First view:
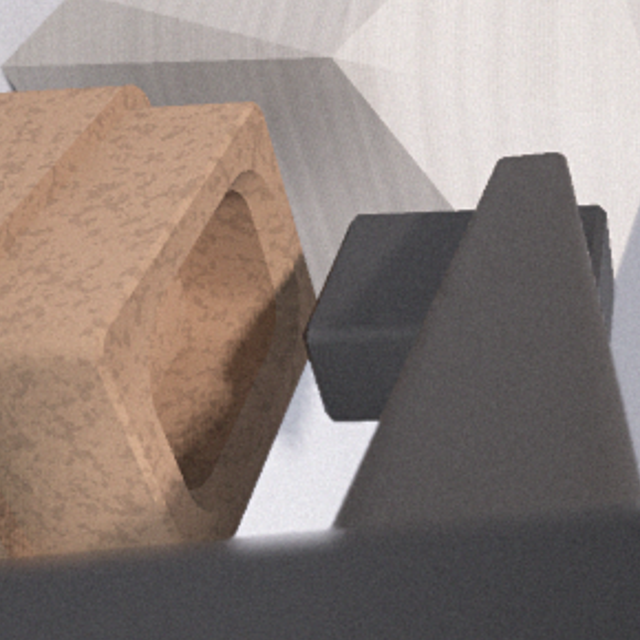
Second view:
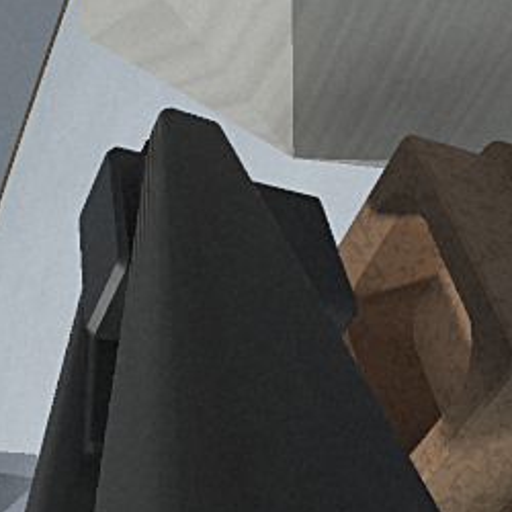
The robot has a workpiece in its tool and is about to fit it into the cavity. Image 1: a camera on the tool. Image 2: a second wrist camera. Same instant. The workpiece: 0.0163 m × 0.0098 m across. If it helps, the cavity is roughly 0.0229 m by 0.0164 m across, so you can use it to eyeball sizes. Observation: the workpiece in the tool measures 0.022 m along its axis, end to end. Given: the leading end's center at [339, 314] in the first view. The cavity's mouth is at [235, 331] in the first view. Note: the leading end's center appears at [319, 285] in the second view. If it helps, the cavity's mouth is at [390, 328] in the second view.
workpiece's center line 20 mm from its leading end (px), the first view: [580, 306]
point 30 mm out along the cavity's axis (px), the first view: [607, 320]
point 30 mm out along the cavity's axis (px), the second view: [90, 266]
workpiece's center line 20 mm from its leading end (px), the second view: [118, 241]
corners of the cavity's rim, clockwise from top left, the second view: [398, 190], [472, 356], [379, 474], [326, 305]
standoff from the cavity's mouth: 7.6 mm
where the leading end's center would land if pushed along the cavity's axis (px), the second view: [387, 299]
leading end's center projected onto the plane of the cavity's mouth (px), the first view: [250, 317]
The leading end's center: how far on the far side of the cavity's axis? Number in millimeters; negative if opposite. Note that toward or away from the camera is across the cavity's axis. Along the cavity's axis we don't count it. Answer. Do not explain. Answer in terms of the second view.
1.7
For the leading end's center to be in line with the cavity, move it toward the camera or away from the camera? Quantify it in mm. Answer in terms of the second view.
toward, 1.7 mm
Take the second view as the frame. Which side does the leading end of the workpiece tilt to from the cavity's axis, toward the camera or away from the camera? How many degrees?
0.0 deg
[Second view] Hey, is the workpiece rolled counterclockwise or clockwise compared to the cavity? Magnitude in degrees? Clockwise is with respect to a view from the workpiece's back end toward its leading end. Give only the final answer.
0.0 deg
